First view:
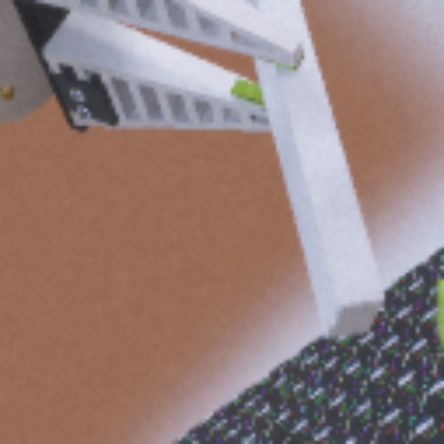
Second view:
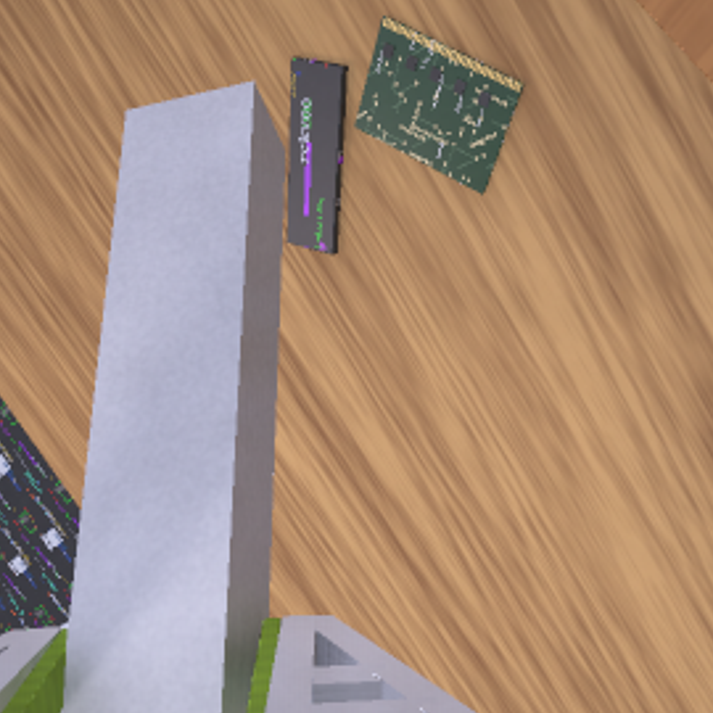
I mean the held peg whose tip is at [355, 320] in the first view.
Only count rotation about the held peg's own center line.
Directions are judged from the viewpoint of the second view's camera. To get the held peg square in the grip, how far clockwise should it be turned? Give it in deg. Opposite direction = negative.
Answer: 15
